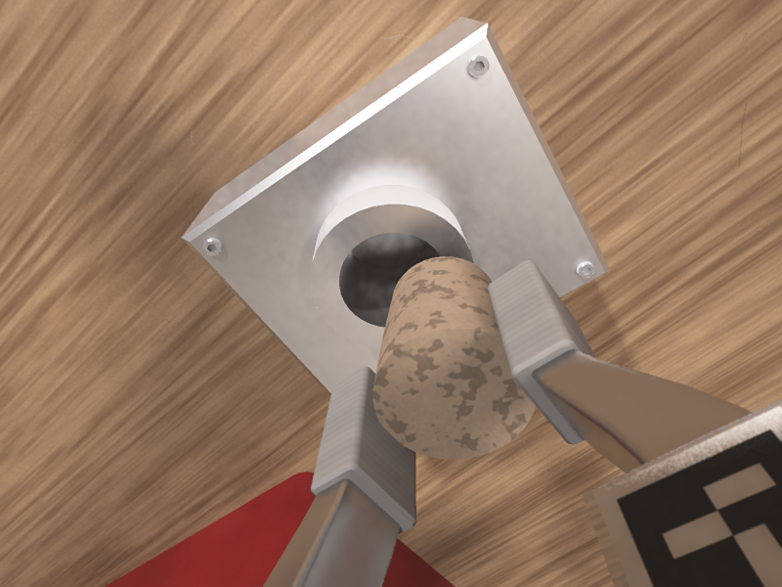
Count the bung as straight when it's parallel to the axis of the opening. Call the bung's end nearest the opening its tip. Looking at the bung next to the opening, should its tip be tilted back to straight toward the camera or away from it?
Its tip should be tilted back toward the camera.
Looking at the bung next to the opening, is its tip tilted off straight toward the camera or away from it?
Its tip is tilted off away from the camera.
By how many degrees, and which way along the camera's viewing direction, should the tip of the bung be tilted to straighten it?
3° toward the camera
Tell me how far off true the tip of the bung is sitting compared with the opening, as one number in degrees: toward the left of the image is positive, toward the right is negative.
-4°
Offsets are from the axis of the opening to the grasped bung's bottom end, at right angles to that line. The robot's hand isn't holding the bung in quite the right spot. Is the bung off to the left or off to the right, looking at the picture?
It's off to the right.
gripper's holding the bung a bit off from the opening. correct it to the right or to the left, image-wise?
to the left
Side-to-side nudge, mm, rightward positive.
-9.7 mm
